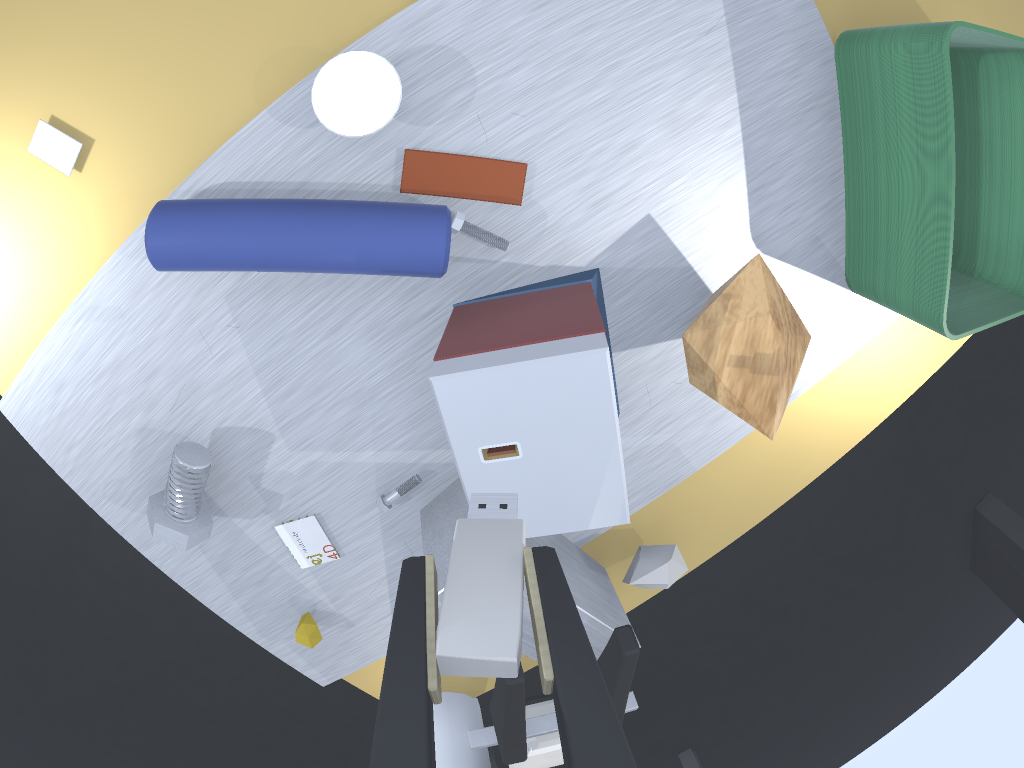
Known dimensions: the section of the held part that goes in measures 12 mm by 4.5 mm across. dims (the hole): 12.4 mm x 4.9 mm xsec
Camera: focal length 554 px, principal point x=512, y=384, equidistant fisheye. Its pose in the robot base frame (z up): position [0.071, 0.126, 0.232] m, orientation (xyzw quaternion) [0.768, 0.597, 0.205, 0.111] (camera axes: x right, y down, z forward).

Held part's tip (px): x=494, y=499
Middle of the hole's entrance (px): x=500, y=452
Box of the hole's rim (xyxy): [481, 443, 519, 460]
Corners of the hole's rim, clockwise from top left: x=481, y=449, x=516, y=443, x=519, y=455, x=484, y=460
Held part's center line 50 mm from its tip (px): x=477, y=658
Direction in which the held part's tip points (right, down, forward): [0.04, -0.45, 0.89]
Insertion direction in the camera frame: [0.04, -0.46, 0.88]
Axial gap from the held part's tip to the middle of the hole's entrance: 43.4 mm
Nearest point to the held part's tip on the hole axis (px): x=491, y=541
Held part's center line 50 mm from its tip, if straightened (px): x=478, y=660
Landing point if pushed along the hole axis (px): x=503, y=413
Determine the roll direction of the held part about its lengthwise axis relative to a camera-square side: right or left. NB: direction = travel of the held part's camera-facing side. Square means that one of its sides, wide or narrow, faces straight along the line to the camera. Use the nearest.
Left
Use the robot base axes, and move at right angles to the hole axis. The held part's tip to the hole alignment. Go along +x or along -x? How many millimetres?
+x, 14.8 mm
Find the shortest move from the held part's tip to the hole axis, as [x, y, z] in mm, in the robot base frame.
[14.8, -4.2, -1.0]
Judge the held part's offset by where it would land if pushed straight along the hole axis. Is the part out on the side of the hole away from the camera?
No
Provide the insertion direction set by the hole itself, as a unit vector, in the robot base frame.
[0.00, 0.23, -0.97]
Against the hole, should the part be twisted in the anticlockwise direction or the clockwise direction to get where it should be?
anticlockwise
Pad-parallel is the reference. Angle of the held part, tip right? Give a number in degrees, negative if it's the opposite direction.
9
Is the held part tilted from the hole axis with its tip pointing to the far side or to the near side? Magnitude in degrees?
Far side, 1 deg
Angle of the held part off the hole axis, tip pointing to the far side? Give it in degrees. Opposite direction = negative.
1
